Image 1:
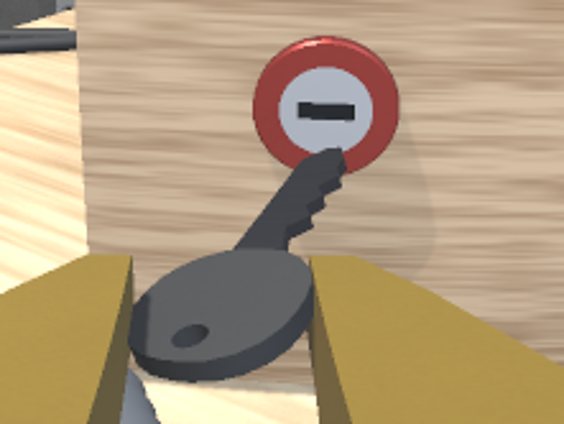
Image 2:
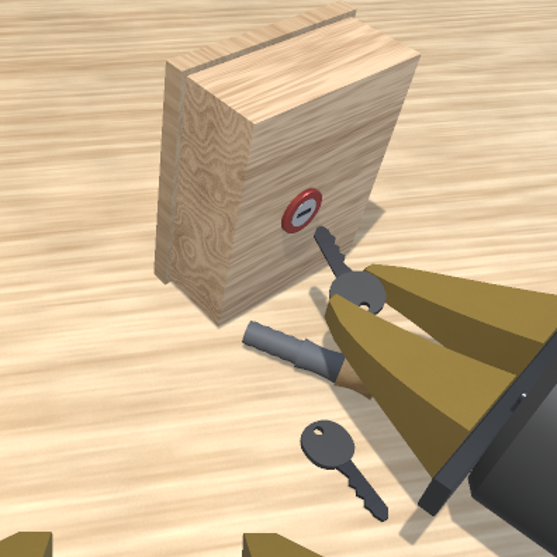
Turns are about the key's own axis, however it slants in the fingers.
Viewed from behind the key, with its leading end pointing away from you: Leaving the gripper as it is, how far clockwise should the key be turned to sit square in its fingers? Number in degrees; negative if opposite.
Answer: 20

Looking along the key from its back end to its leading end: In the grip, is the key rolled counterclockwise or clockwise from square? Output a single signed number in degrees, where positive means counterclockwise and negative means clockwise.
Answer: 20

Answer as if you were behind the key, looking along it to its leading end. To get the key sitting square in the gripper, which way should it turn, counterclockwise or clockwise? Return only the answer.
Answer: clockwise
